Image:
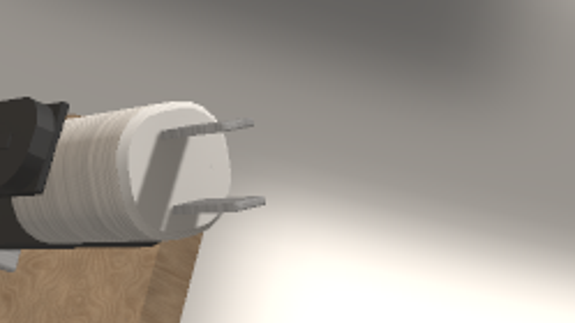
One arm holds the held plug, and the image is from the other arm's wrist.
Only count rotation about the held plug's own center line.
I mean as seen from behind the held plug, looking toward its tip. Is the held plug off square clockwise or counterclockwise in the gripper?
clockwise

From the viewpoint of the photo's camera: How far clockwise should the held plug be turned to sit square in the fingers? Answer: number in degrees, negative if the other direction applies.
30
